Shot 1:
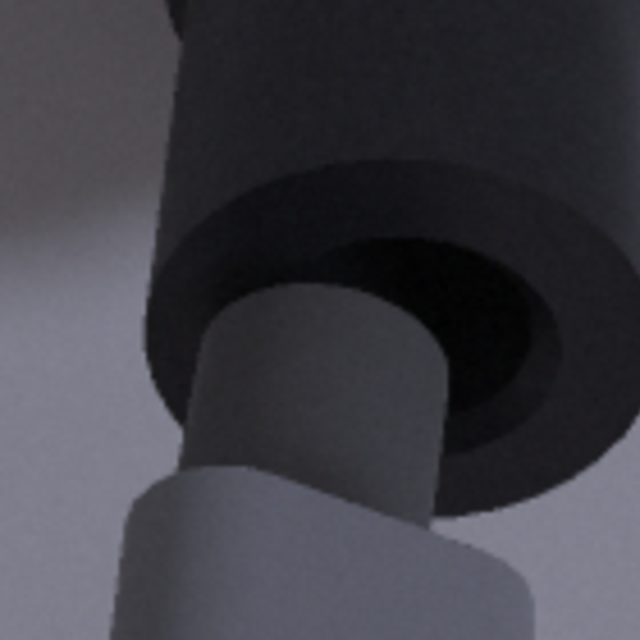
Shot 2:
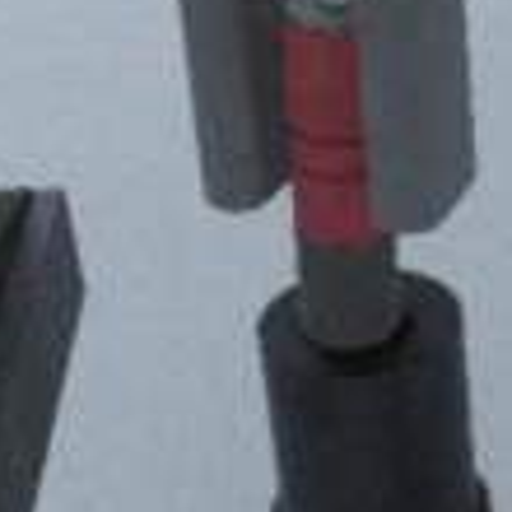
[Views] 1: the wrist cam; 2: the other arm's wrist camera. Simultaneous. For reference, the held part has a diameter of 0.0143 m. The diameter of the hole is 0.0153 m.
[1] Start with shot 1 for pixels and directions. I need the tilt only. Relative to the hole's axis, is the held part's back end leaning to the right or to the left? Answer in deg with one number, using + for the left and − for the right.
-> 4
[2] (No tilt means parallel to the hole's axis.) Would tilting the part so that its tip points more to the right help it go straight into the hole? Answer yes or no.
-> no
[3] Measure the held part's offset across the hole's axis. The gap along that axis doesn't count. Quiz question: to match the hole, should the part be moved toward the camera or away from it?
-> Away from it
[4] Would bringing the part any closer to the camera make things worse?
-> Yes
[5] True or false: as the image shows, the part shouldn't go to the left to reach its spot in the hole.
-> True
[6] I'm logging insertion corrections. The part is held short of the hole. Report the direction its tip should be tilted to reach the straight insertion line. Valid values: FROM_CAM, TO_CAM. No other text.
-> FROM_CAM
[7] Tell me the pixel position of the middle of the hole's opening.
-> (401, 352)
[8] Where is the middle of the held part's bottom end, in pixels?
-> (325, 364)
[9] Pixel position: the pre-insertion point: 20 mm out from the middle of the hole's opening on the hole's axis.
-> (389, 622)
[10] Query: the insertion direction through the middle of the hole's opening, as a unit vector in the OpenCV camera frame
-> [0.03, -0.75, 0.66]
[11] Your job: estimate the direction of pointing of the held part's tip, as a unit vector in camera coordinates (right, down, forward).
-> [0.10, -0.78, 0.62]
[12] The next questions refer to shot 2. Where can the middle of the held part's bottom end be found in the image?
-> (350, 320)
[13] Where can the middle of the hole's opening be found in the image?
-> (359, 319)
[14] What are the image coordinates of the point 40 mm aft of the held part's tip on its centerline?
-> (338, 73)
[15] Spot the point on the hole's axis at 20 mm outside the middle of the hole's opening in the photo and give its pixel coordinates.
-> (347, 197)
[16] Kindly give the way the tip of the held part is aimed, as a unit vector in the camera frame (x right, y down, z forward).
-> [0.00, 0.85, 0.53]
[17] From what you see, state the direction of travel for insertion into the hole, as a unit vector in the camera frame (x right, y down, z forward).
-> [0.06, 0.88, 0.47]
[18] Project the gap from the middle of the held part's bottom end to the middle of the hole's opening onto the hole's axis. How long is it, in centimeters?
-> 0.25 cm
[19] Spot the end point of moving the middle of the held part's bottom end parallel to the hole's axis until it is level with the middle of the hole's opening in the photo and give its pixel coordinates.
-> (351, 336)
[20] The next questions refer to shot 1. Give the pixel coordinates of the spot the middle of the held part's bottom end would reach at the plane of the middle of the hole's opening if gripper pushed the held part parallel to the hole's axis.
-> (327, 332)
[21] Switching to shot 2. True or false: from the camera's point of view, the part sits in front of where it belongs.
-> True
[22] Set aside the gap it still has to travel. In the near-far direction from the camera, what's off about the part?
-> It's too near the camera.
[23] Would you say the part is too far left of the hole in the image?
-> Yes
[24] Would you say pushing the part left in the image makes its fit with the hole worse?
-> Yes
